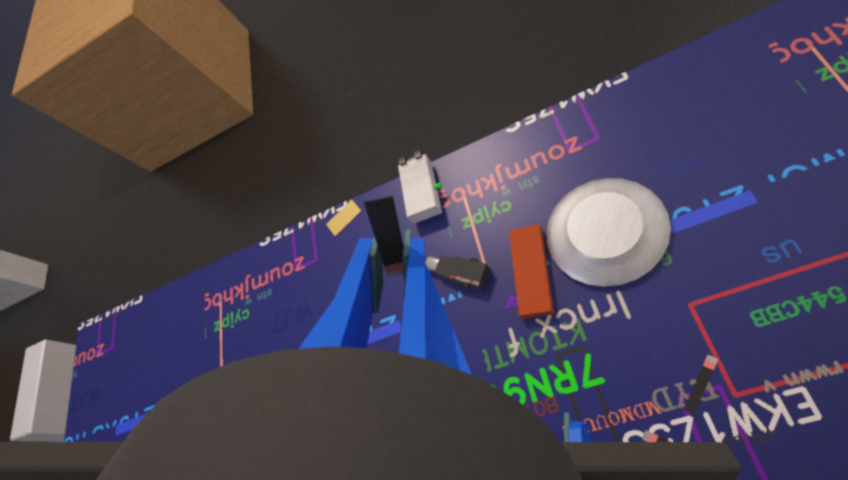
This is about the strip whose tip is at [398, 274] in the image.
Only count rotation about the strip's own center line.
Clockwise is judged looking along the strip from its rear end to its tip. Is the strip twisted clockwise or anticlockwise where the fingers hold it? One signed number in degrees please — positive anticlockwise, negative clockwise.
12

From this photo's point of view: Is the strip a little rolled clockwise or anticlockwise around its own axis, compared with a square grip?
anticlockwise

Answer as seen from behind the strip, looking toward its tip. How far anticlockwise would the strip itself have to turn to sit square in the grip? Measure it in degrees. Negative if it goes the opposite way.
-12

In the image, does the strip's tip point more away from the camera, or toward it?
away

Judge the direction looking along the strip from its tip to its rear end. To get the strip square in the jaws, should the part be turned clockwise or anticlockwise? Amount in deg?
12° anticlockwise
